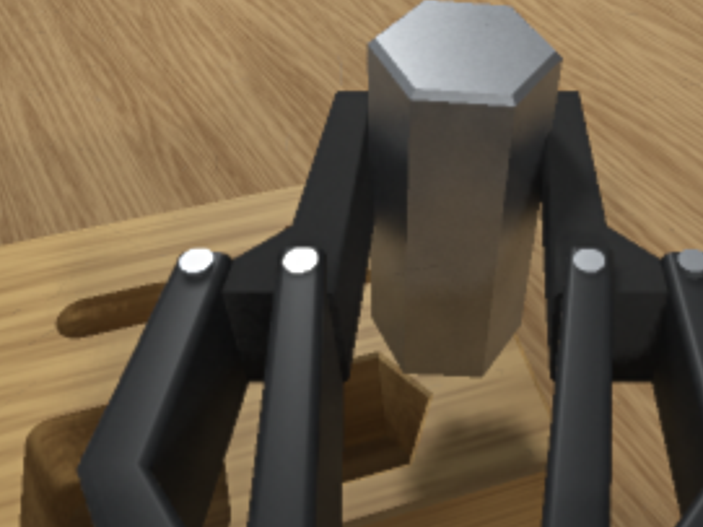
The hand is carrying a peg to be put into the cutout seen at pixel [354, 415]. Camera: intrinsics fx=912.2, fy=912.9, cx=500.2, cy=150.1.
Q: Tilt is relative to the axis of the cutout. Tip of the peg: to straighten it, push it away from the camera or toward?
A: Toward
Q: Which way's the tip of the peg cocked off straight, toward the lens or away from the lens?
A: Away
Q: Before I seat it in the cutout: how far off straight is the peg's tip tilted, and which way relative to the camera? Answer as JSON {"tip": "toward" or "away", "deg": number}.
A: {"tip": "away", "deg": 2}
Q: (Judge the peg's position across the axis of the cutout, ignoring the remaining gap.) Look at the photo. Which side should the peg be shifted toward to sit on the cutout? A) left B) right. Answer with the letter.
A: A
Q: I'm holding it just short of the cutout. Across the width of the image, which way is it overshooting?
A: To the right.
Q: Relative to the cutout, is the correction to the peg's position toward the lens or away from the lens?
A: Toward the lens
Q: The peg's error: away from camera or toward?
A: Away from the camera.
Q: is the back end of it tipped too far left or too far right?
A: right
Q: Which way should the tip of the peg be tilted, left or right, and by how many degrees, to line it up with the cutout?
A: Right, 4 degrees
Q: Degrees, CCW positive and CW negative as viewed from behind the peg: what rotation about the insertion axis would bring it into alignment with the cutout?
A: 19°
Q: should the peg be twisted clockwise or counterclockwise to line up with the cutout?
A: counterclockwise
